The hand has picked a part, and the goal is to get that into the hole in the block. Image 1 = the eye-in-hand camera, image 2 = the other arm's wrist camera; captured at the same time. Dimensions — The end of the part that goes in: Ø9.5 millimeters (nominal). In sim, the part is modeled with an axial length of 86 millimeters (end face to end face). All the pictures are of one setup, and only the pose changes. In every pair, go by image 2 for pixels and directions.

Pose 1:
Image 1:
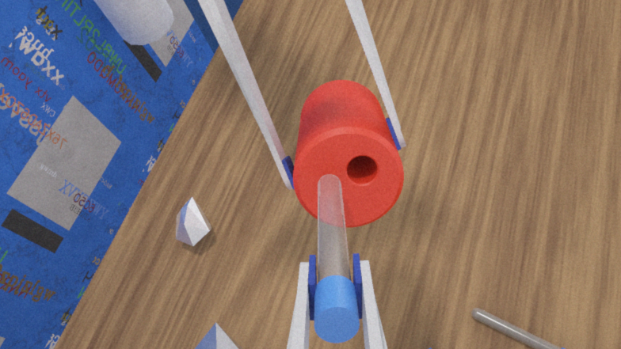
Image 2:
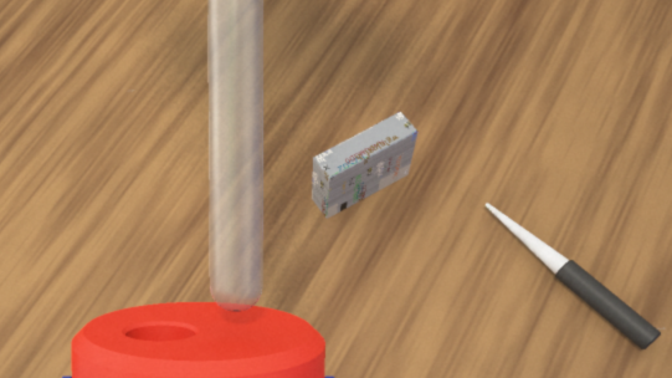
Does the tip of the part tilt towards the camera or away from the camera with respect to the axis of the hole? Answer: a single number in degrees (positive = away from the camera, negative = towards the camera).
0

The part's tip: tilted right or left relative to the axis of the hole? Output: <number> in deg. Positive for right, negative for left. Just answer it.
0

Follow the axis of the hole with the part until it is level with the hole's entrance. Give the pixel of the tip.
(236, 334)

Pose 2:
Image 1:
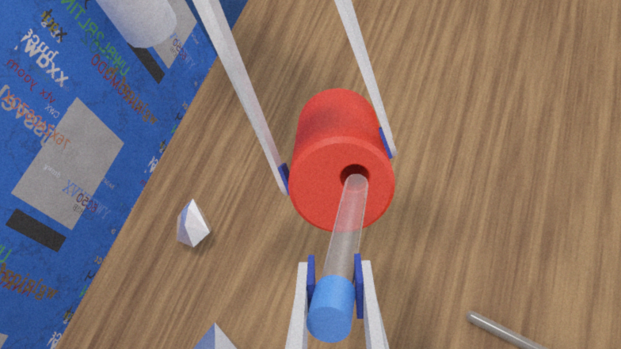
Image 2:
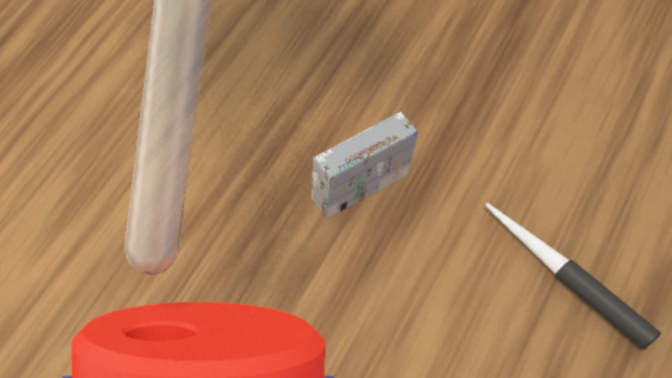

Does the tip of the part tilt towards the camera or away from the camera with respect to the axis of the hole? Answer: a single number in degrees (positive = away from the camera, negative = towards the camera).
3

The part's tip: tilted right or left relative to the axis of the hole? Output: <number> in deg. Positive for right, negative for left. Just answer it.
-8

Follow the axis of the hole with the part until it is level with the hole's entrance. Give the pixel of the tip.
(148, 336)
